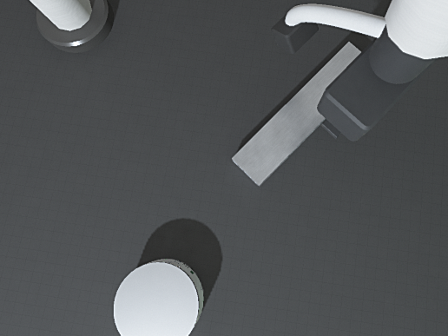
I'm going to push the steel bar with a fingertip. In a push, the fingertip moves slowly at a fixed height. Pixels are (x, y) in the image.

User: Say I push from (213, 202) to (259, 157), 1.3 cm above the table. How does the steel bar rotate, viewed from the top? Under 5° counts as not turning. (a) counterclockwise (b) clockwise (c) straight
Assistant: c
